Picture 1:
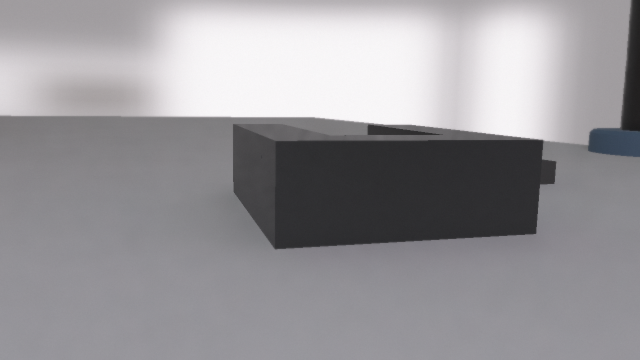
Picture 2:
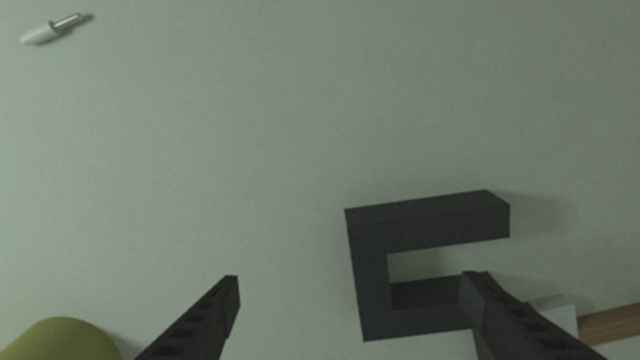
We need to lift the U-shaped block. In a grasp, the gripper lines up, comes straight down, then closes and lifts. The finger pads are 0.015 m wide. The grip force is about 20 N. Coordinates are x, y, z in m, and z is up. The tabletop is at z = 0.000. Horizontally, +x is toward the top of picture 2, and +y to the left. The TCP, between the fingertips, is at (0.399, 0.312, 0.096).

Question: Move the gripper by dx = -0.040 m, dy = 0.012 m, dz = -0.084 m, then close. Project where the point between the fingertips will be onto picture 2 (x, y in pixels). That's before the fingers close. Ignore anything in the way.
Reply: (321, 268)

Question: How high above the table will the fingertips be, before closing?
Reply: 0.013 m

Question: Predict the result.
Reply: It's held firmly, and lifts cleanly.
